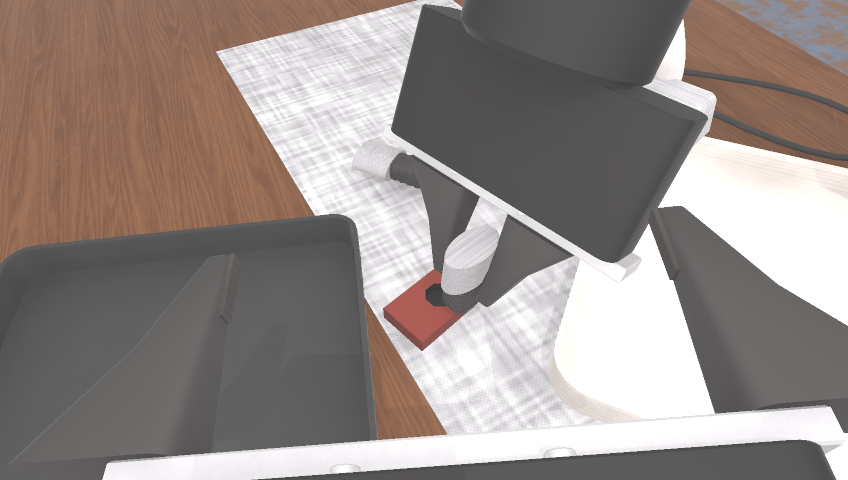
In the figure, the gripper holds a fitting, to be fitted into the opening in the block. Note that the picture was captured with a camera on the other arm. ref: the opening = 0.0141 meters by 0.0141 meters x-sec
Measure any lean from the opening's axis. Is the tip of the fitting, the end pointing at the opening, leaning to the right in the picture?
No

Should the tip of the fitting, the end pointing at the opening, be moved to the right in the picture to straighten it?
Yes

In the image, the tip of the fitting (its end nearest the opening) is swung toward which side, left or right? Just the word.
left

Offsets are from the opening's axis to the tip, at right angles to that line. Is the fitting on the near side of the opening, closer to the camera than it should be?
Yes

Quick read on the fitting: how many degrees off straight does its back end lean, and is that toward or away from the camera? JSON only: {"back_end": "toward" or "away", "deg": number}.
{"back_end": "toward", "deg": 11}

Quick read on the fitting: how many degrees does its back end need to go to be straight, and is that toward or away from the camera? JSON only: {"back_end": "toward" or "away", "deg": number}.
{"back_end": "away", "deg": 11}

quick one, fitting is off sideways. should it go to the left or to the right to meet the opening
to the left

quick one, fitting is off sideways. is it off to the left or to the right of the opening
to the right
